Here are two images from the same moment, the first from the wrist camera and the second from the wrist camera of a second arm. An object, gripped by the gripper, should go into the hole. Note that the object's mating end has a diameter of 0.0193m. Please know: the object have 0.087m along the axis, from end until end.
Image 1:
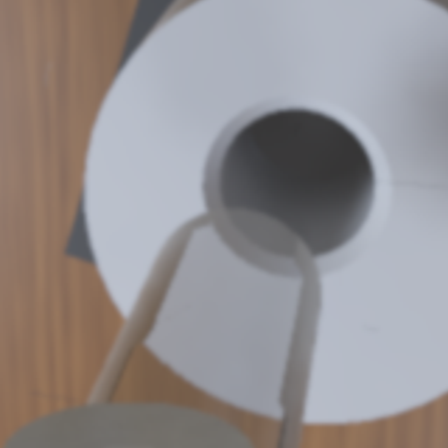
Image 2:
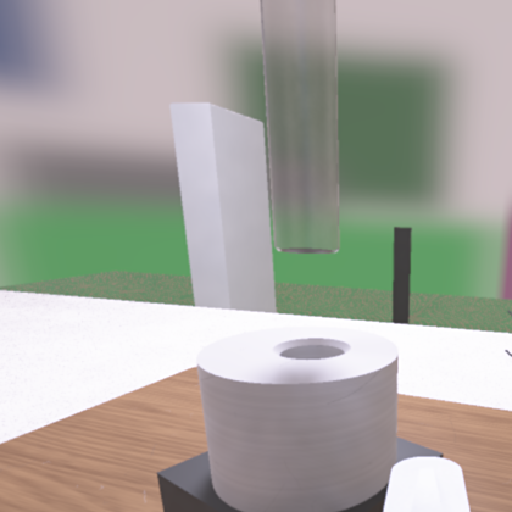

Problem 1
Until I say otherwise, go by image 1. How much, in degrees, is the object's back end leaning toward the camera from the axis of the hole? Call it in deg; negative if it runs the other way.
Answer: 0

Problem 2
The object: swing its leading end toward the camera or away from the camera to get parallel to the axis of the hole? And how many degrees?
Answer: 0 degrees

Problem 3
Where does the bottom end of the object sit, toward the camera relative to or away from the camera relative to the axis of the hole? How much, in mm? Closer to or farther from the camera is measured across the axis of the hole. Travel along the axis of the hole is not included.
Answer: 4.0 mm away
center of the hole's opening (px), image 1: x=295, y=188
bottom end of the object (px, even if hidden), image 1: x=236, y=288
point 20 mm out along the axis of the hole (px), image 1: x=284, y=237
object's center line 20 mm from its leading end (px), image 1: x=215, y=355
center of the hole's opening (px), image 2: x=312, y=347
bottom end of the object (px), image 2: x=307, y=250
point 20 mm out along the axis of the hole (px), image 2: x=309, y=284
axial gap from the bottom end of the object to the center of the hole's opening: 29.5 mm
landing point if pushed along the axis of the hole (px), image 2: x=311, y=343
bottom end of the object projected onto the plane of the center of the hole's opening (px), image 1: x=260, y=209
